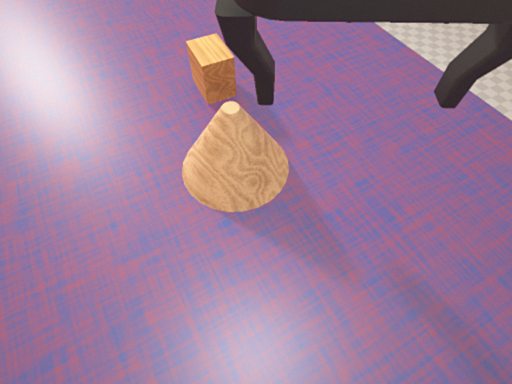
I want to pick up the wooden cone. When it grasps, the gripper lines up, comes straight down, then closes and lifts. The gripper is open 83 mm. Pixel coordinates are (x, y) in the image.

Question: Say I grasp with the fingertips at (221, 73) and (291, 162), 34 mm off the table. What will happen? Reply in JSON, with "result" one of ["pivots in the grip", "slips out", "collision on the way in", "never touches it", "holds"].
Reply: {"result": "slips out"}
